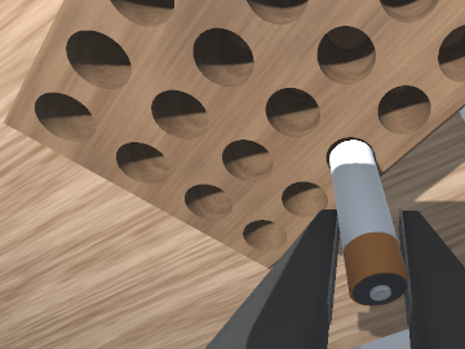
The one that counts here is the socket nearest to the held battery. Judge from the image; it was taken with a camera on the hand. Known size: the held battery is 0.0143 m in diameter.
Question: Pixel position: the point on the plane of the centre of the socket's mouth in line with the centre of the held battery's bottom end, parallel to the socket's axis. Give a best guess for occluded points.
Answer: [351, 153]
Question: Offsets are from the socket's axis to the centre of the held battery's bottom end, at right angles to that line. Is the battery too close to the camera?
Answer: Yes.
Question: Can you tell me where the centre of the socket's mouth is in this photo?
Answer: [350, 158]
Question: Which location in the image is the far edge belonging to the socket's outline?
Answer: [350, 178]
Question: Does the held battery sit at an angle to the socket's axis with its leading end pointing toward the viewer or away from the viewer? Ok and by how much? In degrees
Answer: toward, 6°
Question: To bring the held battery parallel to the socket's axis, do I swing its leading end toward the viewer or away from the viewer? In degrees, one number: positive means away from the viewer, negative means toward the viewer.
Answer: 6
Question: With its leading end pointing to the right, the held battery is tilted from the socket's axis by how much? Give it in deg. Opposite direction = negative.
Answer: -8
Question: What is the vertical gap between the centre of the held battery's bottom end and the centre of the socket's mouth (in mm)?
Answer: 2.7 mm
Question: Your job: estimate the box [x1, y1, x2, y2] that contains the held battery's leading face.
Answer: [329, 139, 372, 174]
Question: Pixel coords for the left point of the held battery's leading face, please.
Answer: [329, 159]
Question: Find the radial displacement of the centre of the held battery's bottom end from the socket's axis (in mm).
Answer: 2.3 mm
